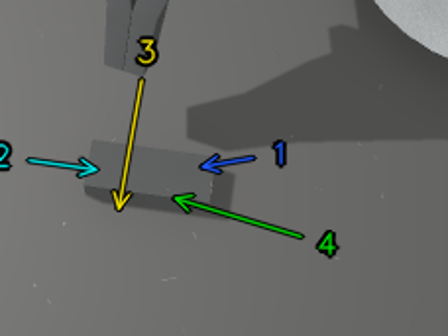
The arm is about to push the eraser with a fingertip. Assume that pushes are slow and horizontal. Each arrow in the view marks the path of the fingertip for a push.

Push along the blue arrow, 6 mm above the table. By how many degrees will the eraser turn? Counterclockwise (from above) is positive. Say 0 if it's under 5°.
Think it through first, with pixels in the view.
The push goes from [253, 158] to [202, 166].
In the view, it goes mostly left.
The center of mass is at [150, 175].
The push's line passes through the center of mass.
Pushing left, through the center of mass, slides it with almost no turn.
Answer: 0
